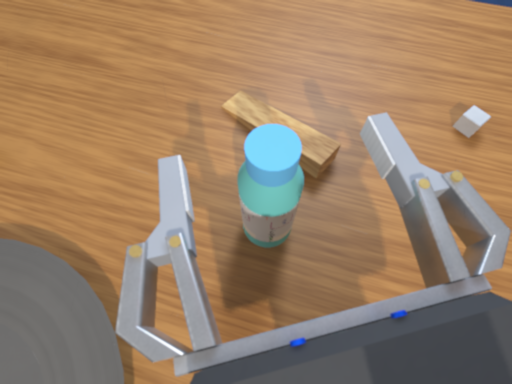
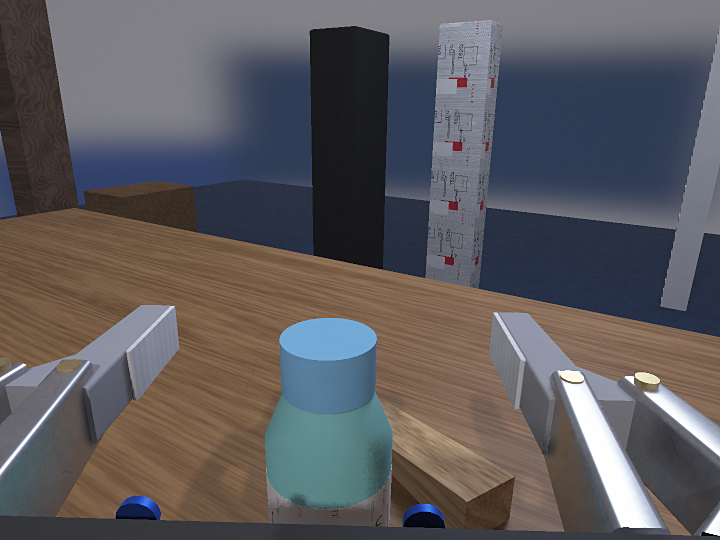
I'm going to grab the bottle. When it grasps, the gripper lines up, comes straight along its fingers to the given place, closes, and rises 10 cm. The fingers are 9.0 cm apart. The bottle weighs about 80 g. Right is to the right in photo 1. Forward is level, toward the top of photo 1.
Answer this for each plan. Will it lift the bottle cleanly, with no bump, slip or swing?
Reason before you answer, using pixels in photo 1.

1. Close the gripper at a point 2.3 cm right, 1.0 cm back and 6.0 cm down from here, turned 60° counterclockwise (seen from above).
Open fingertips: [291, 279] and [319, 154]
Their height above the table: 5.1 cm
Way in: clear.
Between the pads: nothing. They close 0.6 cm short of it.
Answer: No.
